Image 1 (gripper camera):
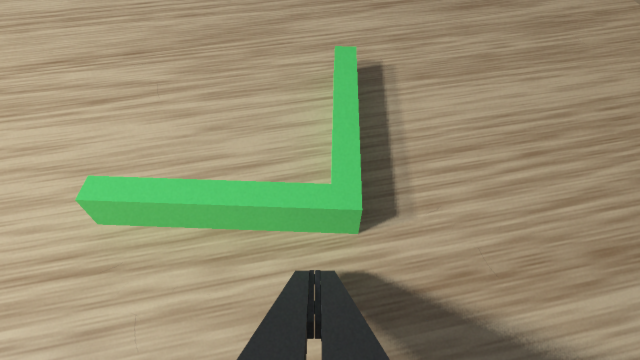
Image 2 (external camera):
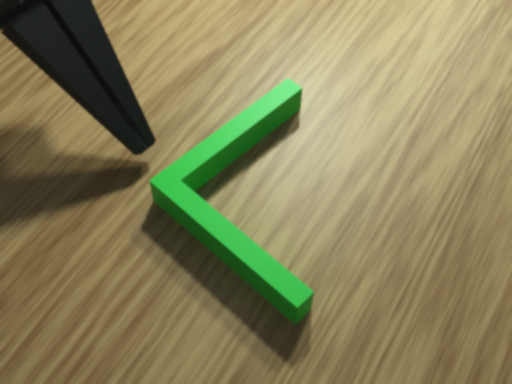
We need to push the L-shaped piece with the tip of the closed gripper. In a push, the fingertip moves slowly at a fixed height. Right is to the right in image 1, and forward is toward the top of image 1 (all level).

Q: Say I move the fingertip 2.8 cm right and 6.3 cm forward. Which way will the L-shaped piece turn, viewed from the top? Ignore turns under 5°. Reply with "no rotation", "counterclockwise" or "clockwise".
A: counterclockwise

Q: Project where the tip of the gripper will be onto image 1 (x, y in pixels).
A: [368, 166]

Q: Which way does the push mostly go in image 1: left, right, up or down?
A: up

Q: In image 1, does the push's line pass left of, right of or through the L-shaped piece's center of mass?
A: Right of it

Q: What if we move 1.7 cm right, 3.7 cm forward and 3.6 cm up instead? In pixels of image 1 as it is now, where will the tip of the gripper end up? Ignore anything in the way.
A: [355, 159]

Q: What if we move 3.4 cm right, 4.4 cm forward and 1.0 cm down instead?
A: [378, 206]
